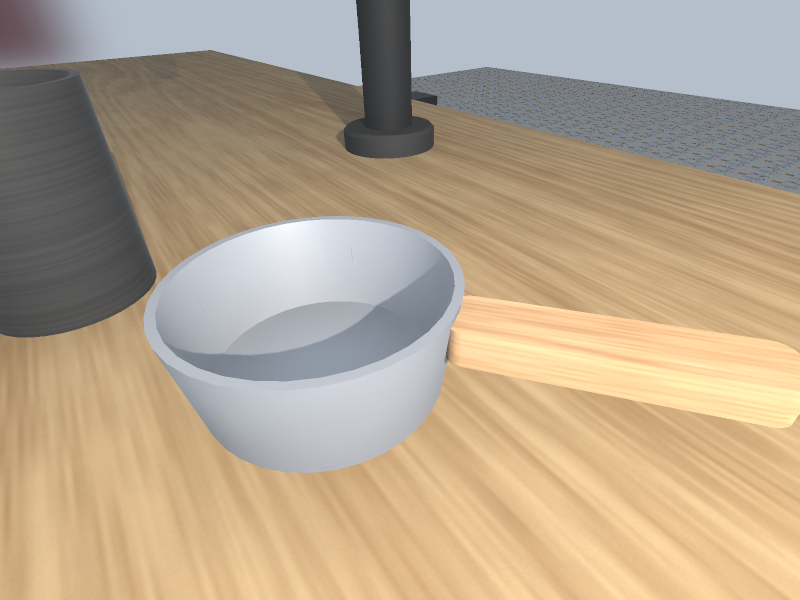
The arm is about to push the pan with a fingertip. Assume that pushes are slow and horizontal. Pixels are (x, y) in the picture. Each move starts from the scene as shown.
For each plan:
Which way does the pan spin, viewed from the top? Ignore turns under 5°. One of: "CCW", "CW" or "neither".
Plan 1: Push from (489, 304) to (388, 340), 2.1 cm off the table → CW
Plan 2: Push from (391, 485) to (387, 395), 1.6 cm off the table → CCW
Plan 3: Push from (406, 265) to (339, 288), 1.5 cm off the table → CCW
